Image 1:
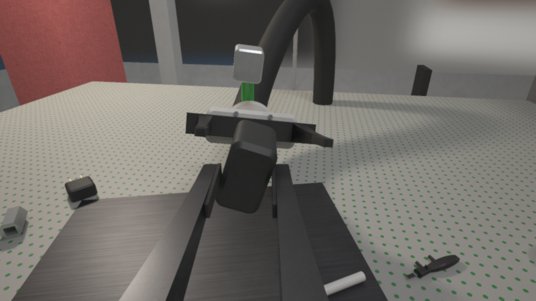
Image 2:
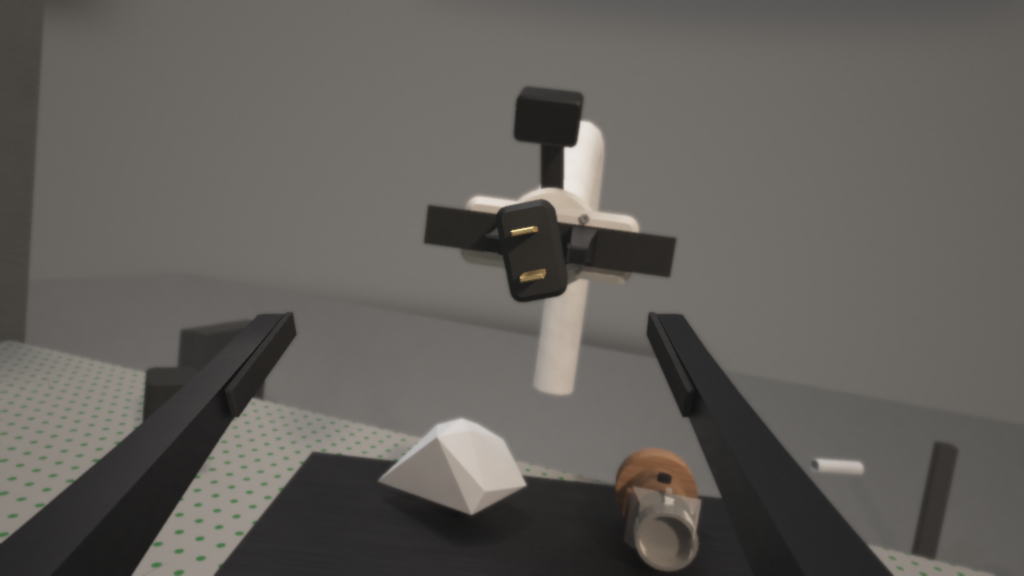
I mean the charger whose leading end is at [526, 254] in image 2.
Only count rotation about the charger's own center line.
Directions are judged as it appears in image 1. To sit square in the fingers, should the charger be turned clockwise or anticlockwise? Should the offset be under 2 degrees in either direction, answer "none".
Anticlockwise
